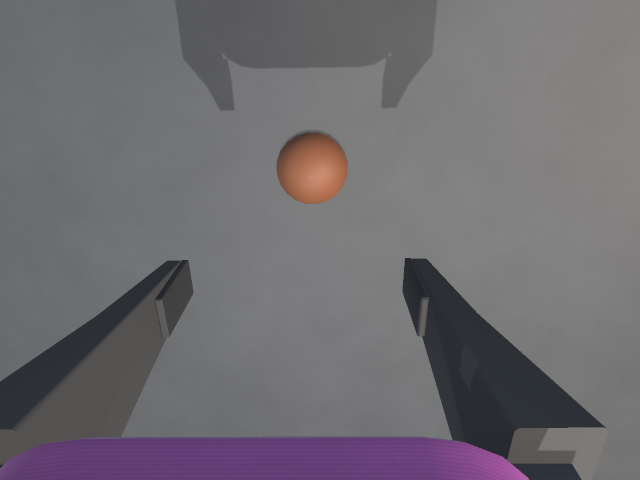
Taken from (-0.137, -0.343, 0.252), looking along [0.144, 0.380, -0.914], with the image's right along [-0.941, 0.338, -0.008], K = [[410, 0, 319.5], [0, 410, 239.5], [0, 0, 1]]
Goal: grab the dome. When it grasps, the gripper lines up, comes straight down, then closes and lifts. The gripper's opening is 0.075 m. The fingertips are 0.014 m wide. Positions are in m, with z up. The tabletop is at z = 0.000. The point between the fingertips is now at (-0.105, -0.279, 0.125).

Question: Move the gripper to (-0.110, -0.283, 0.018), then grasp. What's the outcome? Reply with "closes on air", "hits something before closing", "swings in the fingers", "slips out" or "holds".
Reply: slips out

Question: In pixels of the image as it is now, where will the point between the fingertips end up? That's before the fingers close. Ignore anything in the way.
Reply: (314, 178)

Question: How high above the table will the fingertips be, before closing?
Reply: 0.018 m
